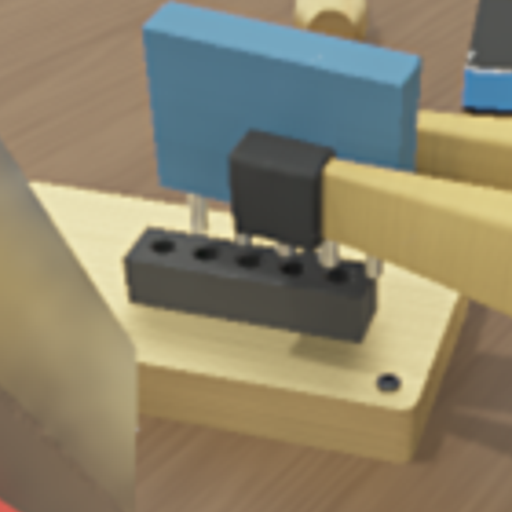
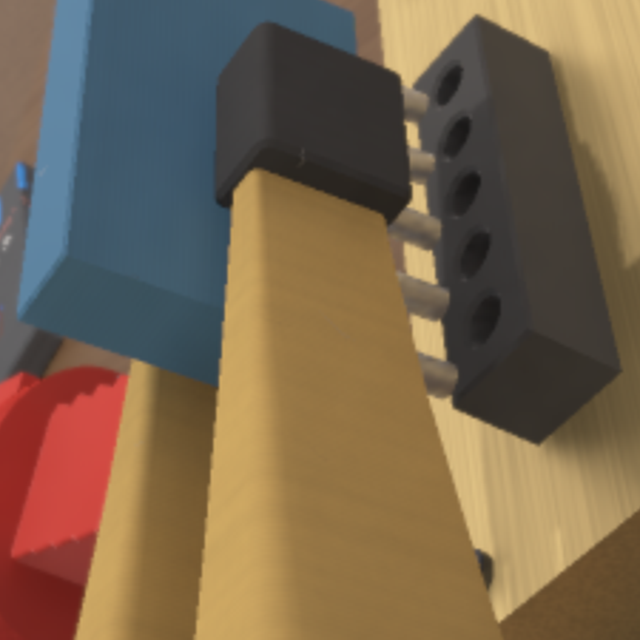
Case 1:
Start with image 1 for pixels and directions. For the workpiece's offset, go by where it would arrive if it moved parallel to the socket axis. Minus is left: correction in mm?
-6.2 mm

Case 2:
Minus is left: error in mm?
6.2 mm

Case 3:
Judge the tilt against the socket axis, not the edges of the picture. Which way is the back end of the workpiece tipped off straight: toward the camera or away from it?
The back end is tipped toward the camera.

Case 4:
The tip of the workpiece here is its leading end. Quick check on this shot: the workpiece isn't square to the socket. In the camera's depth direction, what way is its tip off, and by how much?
Away from the camera, 4°

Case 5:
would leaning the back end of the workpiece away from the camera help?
yes

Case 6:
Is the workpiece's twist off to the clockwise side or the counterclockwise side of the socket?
clockwise

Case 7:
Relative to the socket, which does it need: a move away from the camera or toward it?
away

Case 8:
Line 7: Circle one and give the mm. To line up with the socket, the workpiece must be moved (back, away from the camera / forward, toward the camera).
Back, away from the camera, 3.2 mm

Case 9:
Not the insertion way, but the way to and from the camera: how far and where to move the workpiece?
3.2 mm farther from the camera
